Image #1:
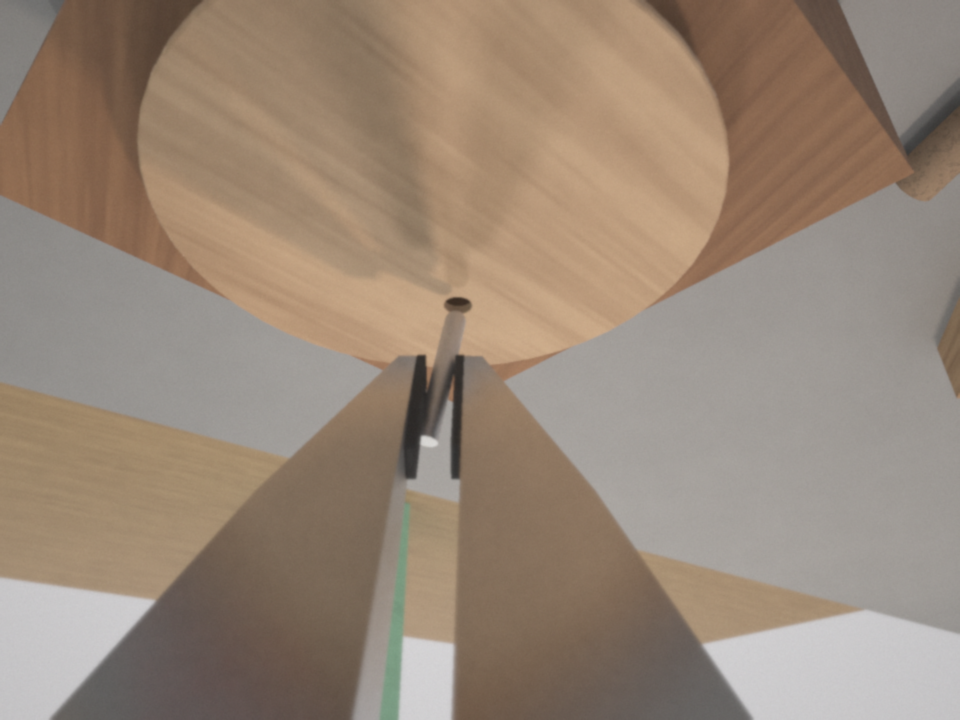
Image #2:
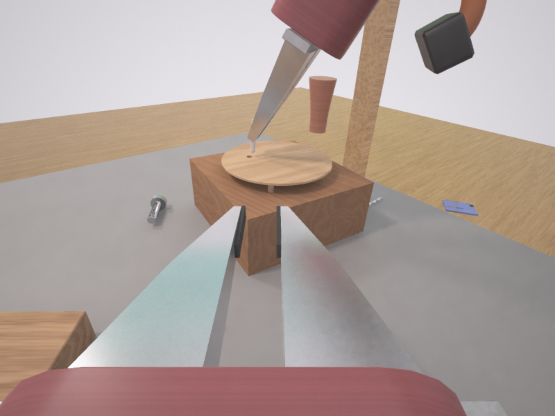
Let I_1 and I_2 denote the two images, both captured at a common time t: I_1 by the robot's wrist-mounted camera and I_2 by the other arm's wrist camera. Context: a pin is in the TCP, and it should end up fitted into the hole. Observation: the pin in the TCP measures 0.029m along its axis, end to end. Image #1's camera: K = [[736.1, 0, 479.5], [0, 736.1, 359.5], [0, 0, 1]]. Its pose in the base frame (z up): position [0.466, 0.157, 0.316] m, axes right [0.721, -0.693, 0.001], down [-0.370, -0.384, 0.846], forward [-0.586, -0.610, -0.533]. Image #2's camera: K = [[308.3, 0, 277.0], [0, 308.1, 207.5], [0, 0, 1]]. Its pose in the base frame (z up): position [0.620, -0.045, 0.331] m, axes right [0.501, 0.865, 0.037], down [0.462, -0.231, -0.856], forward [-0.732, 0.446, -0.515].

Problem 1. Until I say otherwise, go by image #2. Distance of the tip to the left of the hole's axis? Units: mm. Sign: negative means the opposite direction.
-2.8

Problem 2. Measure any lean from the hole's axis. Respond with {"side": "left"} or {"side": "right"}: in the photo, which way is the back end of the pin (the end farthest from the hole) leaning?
{"side": "right"}

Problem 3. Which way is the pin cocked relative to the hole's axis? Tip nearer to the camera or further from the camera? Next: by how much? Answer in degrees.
10° nearer

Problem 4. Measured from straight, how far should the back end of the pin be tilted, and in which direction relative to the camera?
10°, toward the camera

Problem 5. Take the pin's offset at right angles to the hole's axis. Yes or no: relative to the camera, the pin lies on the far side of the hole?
No

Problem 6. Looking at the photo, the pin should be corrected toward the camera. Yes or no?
No
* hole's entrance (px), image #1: (457, 305)
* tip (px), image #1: (457, 313)
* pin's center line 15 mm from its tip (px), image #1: (442, 375)
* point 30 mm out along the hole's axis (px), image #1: (455, 434)
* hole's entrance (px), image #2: (249, 156)
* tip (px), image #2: (252, 152)
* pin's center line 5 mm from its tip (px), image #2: (253, 147)
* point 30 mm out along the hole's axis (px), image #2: (249, 124)
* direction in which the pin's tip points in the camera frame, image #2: [-0.08, 0.93, 0.36]
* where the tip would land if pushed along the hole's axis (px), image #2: (252, 156)
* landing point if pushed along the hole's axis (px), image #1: (457, 297)
